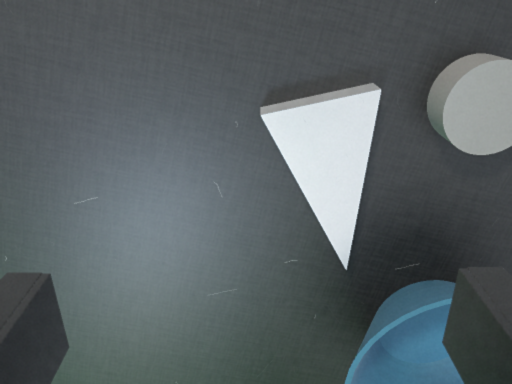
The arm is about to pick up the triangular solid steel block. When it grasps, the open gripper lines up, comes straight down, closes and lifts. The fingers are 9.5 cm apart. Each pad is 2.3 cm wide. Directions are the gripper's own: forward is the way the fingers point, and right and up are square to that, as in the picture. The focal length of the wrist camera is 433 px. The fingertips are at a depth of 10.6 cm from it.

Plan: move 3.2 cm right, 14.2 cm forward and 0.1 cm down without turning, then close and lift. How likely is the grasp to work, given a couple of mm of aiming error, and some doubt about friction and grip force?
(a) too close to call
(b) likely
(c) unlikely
a
